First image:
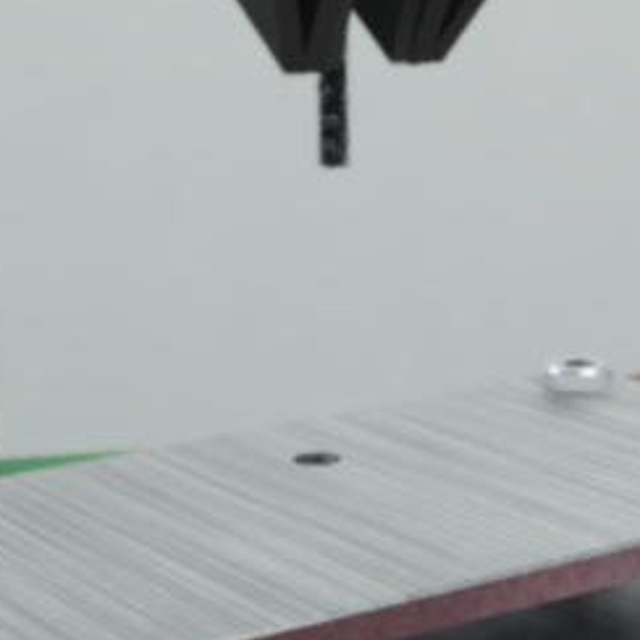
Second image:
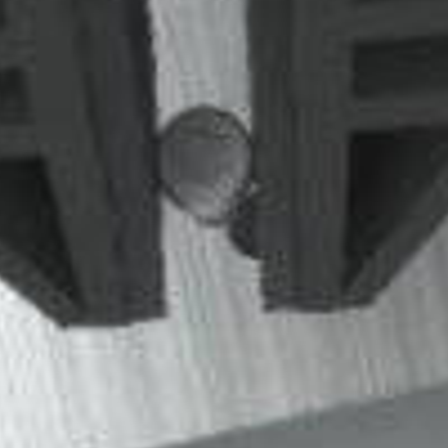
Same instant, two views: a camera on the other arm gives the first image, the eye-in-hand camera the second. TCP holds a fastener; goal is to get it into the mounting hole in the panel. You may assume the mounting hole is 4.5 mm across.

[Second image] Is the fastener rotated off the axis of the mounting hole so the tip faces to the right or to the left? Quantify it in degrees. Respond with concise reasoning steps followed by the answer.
Tip at (213, 201)
10 mm back along its center line: (208, 181)
If it were straight, that would be at (208, 181)
The difference has a component of 0.0 px to the left
At about 20.17 px/mm, that's 0.0 / 20.17 = 0.0 mm
Its top leans asin(0.0 / 10) = 0° that way
=> 0 degrees
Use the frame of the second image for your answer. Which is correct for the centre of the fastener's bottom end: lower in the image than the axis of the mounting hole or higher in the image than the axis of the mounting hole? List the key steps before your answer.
Tip at (213, 201), mounting hole at (260, 225)
Gap along the axis ≈ 26.2 mm
Pushed straight in, it lands at (222, 239)
Its miss has a component of 13.5 px toward the bottom of the picture
Scale that way ≈ 15.71 px/mm
Offset = 13.5 / 15.71 = 0.9 mm
=> Lower
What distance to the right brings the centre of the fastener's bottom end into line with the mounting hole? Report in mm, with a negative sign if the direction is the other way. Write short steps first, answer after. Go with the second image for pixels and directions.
Tip at (213, 201), mounting hole at (260, 225)
Gap along the axis ≈ 26.2 mm
Pushed straight in, it lands at (222, 239)
Its miss has a component of 38.0 px to the left
Scale that way ≈ 14.98 px/mm
Offset = 38.0 / 14.98 = 2.5 mm
=> 2.5
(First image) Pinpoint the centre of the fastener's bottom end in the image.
(334, 166)
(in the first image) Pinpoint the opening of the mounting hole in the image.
(316, 459)
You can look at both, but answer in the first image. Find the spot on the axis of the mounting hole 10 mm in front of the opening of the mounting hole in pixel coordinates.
(314, 351)
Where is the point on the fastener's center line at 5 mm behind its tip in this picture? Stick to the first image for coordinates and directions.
(333, 109)
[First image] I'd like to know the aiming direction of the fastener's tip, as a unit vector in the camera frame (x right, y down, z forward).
[0.04, 0.96, 0.29]
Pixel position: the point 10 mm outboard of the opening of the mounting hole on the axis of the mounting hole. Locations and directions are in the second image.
(260, 211)
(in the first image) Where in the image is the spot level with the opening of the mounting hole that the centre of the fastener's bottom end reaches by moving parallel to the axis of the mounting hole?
(339, 453)
